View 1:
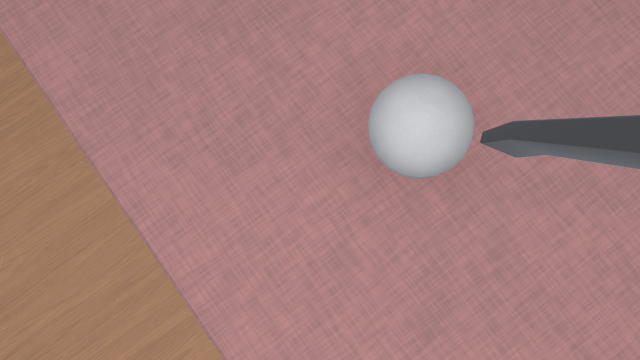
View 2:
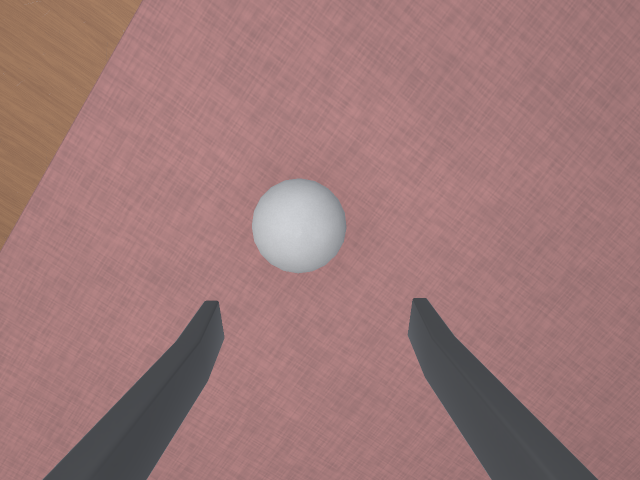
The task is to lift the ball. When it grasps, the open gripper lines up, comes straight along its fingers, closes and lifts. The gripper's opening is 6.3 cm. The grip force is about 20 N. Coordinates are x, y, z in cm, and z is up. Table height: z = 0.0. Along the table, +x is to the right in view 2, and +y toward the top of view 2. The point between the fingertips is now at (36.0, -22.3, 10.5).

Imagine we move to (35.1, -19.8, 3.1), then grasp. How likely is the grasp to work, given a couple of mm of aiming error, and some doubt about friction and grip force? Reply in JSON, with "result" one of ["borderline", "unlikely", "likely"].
{"result": "likely"}

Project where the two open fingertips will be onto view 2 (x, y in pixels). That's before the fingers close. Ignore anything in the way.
(244, 223) and (357, 221)
